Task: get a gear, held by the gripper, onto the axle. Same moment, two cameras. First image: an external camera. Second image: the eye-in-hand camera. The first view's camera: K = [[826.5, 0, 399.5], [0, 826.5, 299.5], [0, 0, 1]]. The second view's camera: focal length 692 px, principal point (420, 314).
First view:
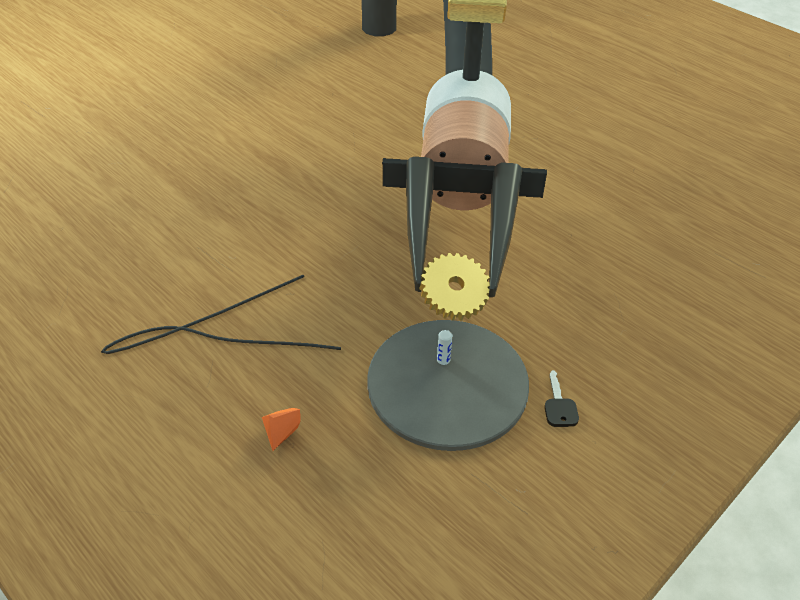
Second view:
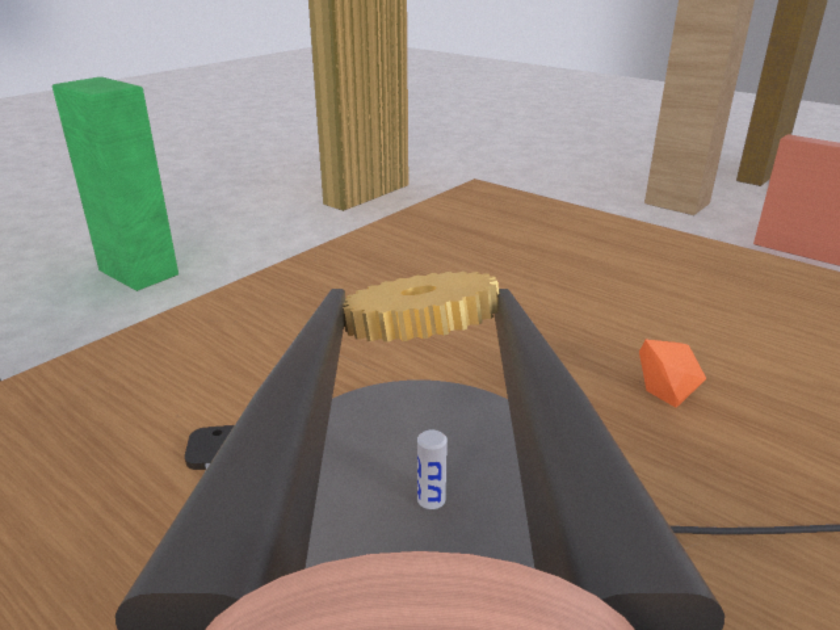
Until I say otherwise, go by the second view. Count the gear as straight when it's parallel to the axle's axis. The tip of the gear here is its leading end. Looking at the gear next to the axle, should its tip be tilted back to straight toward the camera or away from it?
Its tip should be tilted back away from the camera.
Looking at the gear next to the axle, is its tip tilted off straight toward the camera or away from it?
Its tip is tilted off toward the camera.
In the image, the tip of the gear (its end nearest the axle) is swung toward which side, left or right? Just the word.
right
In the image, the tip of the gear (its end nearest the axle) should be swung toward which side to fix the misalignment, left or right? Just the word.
left
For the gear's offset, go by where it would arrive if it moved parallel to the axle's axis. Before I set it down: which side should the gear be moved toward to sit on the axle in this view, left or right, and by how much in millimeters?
Right, 3 millimeters
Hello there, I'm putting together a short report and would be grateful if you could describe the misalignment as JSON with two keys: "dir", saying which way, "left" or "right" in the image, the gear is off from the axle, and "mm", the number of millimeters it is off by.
{"dir": "left", "mm": 3}
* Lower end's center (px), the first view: (454, 289)
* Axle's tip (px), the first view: (445, 334)
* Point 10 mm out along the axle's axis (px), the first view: (446, 325)
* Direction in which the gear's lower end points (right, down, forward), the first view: [-0.14, 0.47, 0.87]
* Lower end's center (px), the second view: (422, 316)
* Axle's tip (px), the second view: (432, 437)
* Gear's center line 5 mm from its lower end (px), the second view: (420, 300)
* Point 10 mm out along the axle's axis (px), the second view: (432, 413)
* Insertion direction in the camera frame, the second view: [0.00, 0.87, 0.50]
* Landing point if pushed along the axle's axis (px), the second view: (422, 436)
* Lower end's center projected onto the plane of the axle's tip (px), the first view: (450, 335)
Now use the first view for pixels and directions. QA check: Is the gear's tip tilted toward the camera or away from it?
The tip is tilted 15° away from the camera.
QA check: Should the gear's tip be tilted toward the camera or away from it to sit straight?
The tip should be tilted 15° toward the camera.
